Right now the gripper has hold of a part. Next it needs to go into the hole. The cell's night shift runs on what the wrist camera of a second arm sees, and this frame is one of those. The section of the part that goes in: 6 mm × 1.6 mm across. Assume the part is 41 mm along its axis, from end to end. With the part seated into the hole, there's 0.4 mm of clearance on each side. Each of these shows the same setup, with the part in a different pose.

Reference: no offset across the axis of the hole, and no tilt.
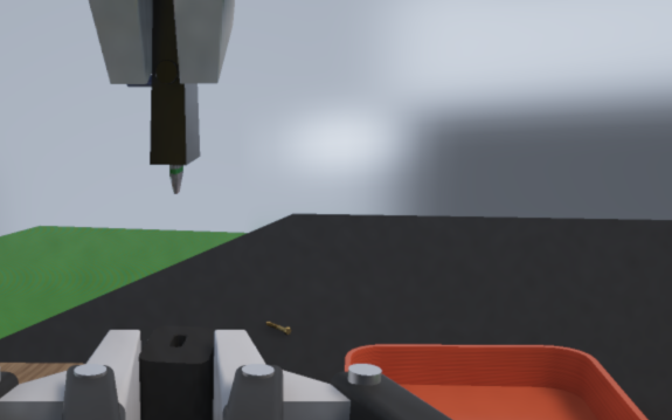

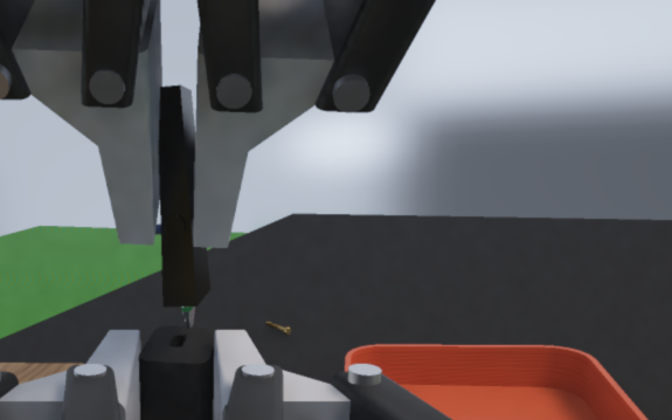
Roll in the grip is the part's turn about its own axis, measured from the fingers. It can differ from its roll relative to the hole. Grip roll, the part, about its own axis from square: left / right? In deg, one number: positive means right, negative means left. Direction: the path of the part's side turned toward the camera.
-8

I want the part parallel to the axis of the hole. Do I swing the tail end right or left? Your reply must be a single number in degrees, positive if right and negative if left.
3

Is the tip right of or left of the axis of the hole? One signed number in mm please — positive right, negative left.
2.2

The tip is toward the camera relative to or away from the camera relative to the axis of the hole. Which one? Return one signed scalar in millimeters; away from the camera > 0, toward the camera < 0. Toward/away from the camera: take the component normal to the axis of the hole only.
-1.0

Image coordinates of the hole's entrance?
(178, 340)

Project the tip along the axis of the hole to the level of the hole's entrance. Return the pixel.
(190, 342)

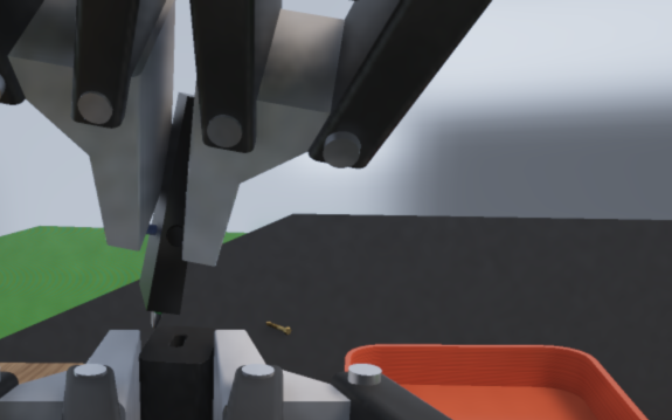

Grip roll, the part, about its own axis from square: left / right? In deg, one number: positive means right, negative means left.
17

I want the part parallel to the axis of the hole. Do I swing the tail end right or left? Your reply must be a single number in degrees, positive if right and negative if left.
-11

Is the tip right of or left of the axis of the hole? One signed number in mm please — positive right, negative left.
-4.5

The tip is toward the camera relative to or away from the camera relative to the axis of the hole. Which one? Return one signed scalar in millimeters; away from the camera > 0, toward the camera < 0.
1.9

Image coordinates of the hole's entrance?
(178, 340)

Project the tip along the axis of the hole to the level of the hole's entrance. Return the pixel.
(154, 337)

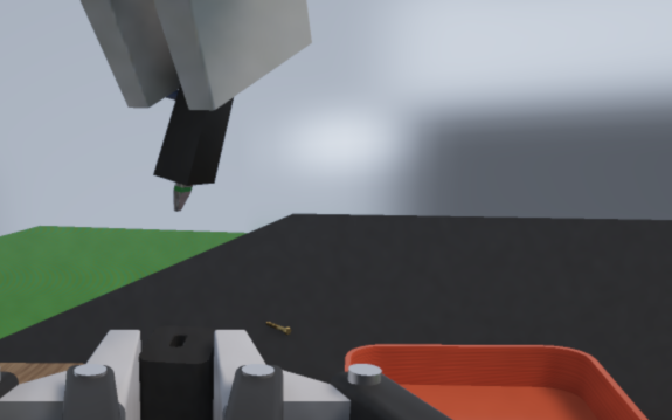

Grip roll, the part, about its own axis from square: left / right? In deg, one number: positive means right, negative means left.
30

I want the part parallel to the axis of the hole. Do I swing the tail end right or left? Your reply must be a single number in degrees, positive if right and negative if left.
-15

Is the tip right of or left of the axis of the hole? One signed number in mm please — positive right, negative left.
0.1

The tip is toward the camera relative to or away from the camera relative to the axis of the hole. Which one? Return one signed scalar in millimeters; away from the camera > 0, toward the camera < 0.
-1.4

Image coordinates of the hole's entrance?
(178, 340)

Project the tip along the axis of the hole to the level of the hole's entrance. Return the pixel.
(178, 342)

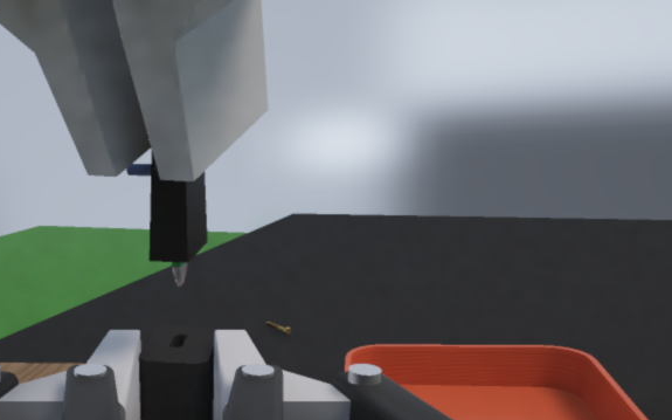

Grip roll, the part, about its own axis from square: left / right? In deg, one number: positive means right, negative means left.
21

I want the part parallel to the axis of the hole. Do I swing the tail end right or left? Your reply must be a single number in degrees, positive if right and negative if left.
0

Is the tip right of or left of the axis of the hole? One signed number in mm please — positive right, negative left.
0.5

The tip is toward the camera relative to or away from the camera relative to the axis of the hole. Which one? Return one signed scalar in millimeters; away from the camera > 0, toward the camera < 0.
-12.0

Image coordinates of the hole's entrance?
(178, 340)

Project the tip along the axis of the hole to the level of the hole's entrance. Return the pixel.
(181, 364)

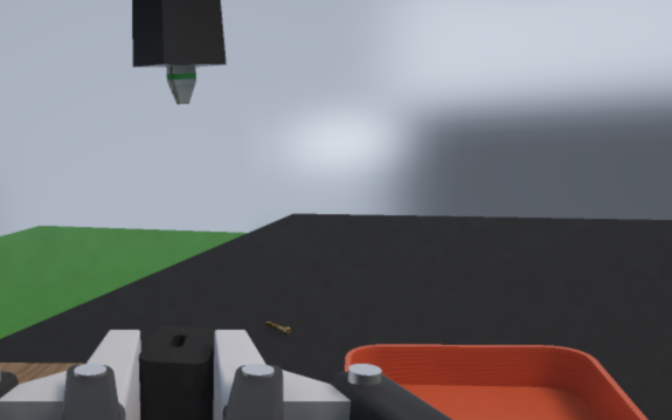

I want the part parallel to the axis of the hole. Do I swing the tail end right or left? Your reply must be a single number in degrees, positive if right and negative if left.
3

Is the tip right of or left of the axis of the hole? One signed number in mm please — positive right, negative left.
1.2

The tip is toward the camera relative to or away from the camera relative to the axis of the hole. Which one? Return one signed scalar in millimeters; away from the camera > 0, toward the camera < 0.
-8.4

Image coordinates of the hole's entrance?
(178, 340)

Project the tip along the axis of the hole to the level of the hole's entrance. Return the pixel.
(184, 356)

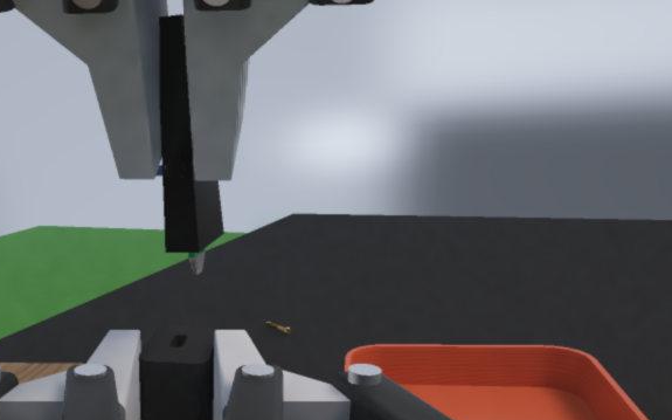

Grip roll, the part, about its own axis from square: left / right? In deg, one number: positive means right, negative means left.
-9

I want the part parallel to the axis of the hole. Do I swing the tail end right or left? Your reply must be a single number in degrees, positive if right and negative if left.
4

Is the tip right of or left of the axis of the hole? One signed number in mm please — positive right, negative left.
3.7

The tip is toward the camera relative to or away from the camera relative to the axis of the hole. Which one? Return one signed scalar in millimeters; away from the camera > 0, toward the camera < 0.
-1.1

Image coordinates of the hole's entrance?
(178, 340)

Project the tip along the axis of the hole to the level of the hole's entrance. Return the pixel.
(198, 342)

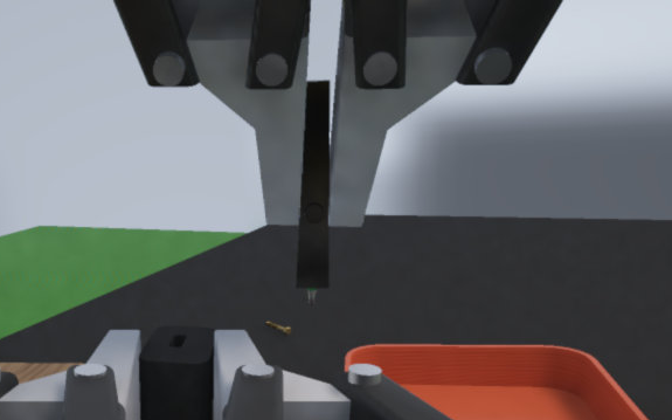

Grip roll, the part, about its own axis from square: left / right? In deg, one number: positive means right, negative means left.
0

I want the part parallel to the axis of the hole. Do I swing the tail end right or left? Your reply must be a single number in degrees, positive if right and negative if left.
2

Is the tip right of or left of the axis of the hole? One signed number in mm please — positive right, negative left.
25.3

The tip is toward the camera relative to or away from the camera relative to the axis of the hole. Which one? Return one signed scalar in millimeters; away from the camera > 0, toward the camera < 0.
12.4

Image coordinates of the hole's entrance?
(178, 340)

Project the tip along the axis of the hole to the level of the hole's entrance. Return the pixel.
(310, 322)
